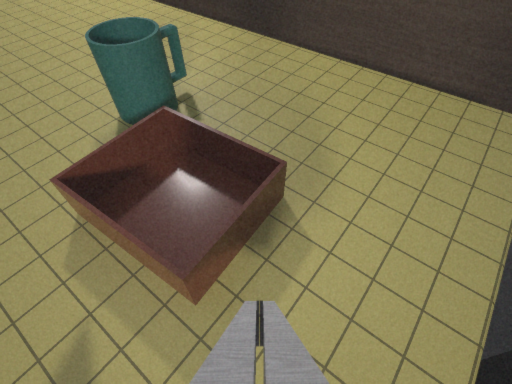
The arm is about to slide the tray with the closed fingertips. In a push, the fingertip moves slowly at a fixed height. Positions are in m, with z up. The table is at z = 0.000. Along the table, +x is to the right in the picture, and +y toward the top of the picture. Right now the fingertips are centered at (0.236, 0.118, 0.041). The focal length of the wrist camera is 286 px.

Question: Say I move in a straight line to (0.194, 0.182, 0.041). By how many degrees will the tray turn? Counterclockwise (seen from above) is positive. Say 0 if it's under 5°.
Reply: 0
